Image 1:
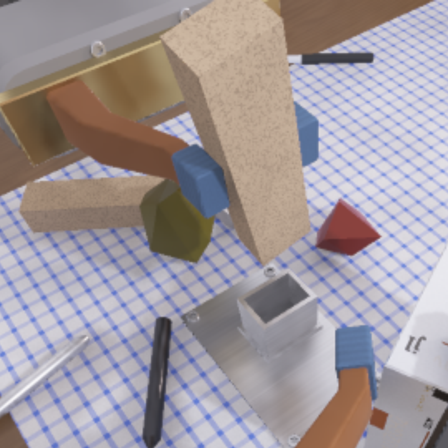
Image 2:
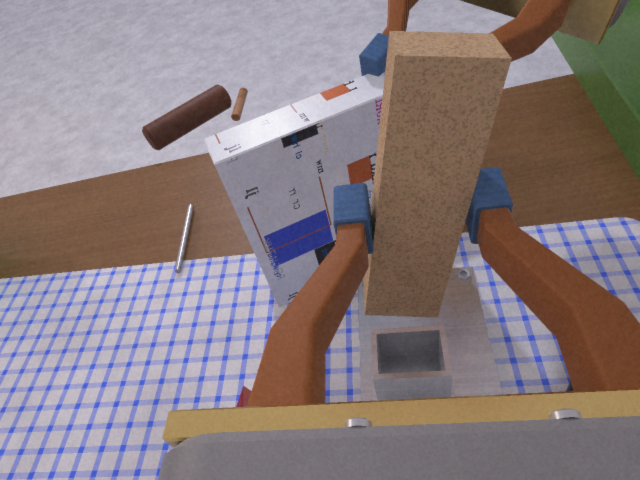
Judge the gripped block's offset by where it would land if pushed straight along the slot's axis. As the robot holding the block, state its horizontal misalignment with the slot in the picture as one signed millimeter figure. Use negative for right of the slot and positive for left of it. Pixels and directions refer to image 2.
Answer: +2.1 mm
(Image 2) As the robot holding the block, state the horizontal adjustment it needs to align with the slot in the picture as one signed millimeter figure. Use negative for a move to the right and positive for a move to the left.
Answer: -2.1 mm
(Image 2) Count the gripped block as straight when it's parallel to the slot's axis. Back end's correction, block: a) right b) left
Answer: b
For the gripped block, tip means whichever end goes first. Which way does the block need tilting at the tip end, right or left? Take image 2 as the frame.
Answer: Right
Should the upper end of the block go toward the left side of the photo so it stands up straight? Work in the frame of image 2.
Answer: Yes
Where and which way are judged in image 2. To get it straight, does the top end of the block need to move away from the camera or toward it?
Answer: Toward
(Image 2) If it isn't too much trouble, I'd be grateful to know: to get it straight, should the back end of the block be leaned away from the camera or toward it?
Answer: Toward
